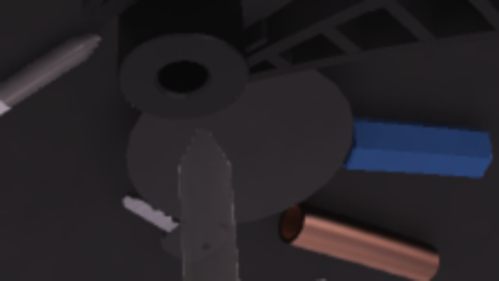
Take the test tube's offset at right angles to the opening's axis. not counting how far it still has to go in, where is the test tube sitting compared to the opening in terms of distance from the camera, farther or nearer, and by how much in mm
nearer, 3.6 mm
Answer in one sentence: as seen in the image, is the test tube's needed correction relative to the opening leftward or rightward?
Its needed correction is leftward.
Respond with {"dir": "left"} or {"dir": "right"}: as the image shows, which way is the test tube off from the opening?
{"dir": "right"}
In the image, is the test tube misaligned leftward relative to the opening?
No
